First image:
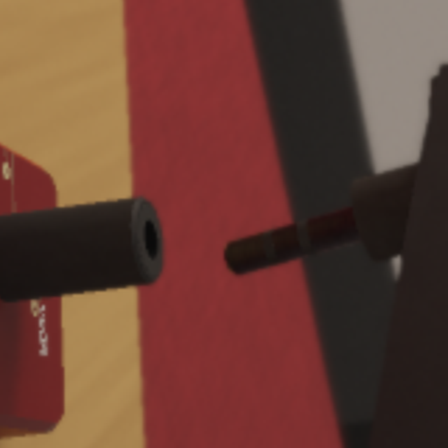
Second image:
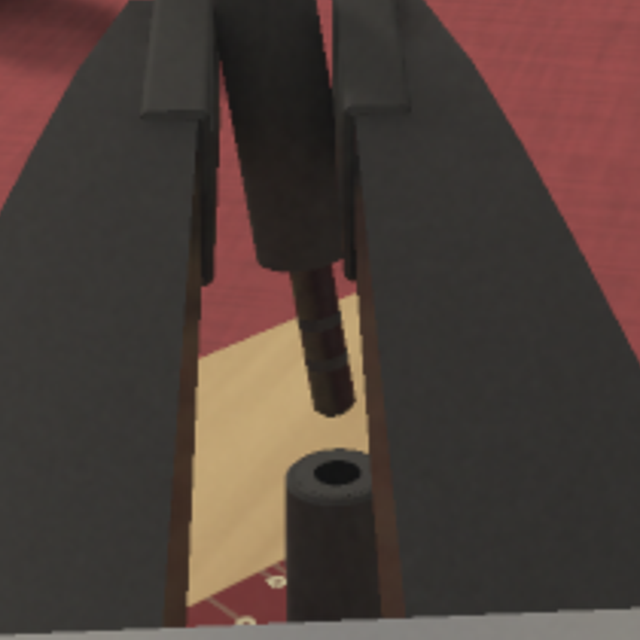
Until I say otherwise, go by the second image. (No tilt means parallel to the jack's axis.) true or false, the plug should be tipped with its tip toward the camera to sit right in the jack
false
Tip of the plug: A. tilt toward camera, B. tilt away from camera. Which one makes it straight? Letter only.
B
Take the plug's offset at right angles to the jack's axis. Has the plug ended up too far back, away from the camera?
No
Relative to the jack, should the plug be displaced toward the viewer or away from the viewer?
Away from the viewer
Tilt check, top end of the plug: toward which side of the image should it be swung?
Right
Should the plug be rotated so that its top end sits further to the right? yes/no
yes
